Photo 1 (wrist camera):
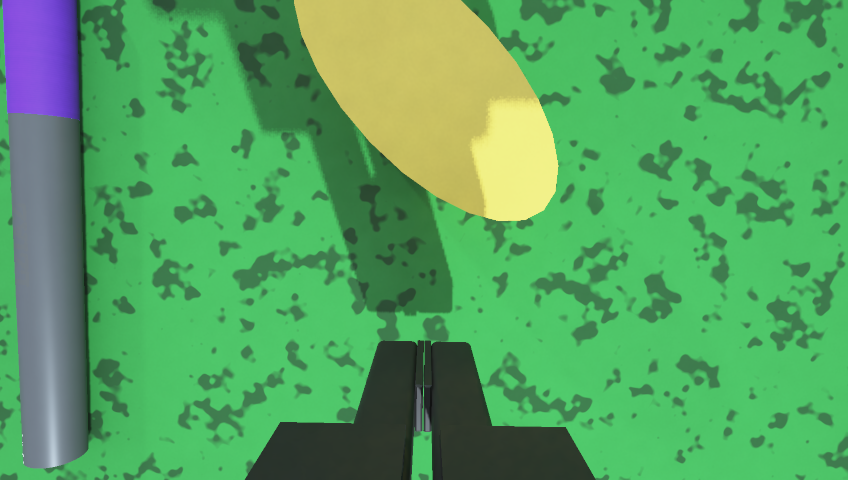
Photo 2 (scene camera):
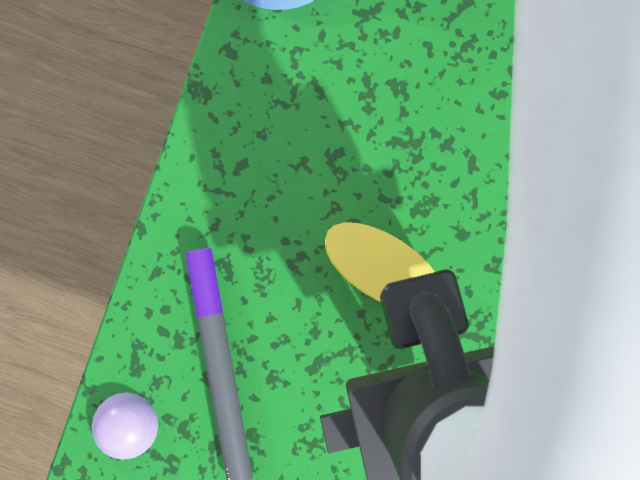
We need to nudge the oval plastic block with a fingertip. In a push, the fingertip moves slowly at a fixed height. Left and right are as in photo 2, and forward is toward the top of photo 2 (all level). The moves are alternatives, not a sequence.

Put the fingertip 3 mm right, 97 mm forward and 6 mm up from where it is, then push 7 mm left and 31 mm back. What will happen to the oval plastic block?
It slides, and turns clockwise by about 20° (seen from above).

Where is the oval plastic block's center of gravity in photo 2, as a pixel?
(381, 267)

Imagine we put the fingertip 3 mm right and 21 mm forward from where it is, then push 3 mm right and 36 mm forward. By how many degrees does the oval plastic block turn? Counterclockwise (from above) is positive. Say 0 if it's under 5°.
20

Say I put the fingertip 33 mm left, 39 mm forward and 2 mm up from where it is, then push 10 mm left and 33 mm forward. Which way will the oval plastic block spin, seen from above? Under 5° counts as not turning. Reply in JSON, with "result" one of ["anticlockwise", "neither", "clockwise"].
{"result": "clockwise"}

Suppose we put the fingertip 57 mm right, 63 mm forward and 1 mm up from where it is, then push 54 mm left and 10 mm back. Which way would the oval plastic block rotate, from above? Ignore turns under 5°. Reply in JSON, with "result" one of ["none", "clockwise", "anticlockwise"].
{"result": "clockwise"}

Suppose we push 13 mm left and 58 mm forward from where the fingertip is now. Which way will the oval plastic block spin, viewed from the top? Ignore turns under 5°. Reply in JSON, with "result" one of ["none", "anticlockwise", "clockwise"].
{"result": "anticlockwise"}

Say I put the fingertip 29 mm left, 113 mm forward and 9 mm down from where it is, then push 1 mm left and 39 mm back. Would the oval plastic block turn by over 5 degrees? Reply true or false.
true

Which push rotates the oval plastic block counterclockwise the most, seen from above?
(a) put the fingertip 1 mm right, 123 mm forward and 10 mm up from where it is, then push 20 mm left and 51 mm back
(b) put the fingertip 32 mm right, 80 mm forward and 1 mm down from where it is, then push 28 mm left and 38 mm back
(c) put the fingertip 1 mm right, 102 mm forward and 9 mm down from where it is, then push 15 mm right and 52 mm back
(a)
